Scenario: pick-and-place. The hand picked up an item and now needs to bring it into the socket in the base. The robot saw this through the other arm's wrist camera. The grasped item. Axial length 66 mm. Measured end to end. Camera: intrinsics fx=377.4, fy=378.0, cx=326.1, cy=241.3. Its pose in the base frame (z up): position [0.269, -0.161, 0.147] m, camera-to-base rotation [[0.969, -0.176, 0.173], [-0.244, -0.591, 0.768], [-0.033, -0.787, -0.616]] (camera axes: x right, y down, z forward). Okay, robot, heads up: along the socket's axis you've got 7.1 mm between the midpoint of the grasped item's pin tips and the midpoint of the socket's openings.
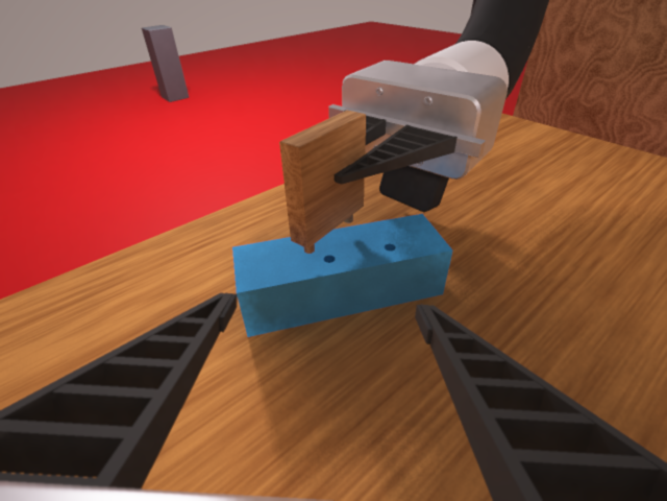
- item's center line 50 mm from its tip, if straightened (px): (327, 157)
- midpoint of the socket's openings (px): (360, 253)
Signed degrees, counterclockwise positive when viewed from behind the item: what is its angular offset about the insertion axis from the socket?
+37.3
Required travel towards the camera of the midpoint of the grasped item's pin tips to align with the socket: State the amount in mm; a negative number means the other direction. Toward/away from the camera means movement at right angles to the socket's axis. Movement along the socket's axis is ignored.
8.0
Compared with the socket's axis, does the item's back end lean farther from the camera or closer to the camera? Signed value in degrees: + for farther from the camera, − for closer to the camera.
1.3
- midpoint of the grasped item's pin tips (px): (329, 235)
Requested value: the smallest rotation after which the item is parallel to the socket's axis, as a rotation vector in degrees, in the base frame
[1, 0, 0]
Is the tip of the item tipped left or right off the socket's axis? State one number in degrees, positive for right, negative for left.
0.3
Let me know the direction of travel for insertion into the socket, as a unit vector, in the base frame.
[0.00, 0.00, -1.00]
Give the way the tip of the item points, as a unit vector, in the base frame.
[0.00, -0.02, -1.00]
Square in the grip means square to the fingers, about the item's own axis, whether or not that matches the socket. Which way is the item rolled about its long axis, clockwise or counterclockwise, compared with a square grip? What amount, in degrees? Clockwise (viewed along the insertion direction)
0.0 deg
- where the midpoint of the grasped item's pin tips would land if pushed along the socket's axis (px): (330, 244)
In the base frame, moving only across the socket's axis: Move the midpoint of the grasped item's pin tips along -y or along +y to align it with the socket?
-y
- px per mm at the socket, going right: 1.7
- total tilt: 1.4 deg
